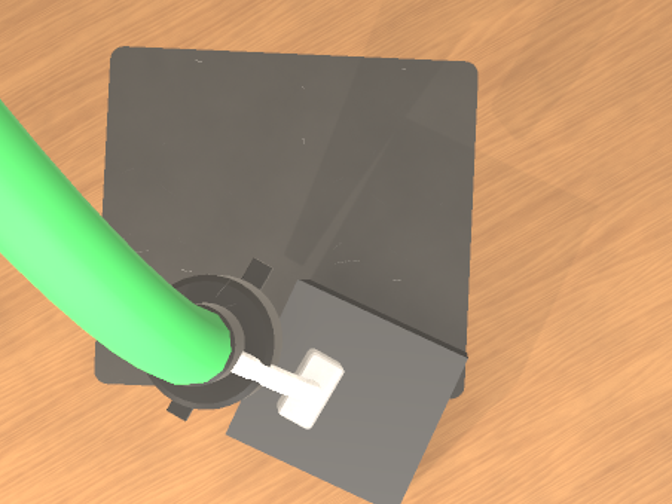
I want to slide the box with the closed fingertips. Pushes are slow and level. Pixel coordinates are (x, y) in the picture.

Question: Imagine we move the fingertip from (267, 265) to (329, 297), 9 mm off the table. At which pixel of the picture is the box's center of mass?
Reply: (351, 392)

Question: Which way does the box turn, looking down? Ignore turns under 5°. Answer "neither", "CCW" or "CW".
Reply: CW
